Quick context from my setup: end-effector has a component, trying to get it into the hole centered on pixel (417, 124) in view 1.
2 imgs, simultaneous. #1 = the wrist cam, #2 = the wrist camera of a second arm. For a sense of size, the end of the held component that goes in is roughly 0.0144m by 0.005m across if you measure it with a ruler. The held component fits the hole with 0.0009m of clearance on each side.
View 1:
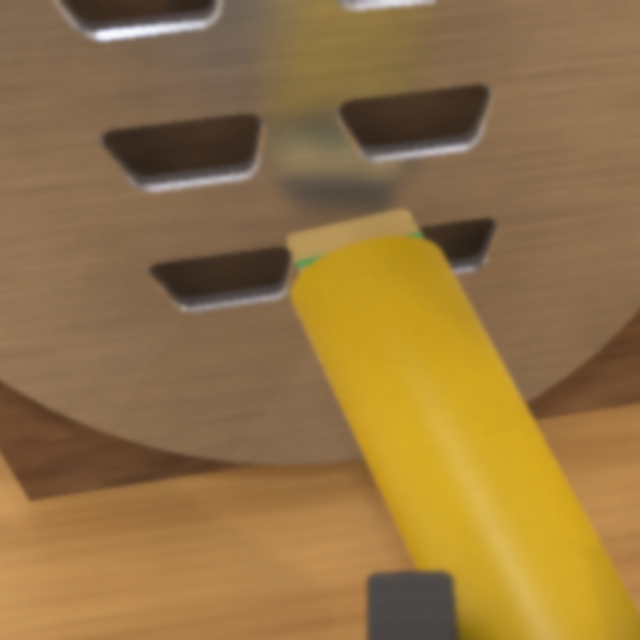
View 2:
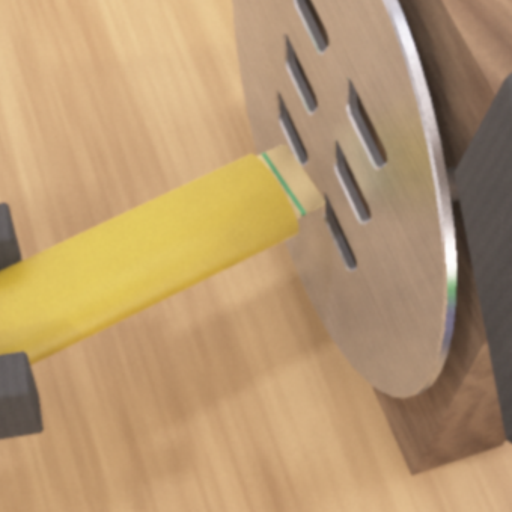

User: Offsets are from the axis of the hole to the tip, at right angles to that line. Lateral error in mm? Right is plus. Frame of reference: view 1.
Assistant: -10.3 mm

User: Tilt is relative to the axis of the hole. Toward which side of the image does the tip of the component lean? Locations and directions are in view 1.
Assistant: Left

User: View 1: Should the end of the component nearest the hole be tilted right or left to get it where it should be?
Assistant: right

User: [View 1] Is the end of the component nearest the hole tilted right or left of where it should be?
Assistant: left

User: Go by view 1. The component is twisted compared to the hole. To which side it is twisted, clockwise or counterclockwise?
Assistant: Clockwise

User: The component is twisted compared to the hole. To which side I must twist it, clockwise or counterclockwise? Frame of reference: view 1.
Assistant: Counterclockwise

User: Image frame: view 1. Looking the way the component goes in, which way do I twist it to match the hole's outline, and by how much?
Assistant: Counterclockwise, 3.1°

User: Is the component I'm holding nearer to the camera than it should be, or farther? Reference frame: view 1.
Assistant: It's farther than it should be.
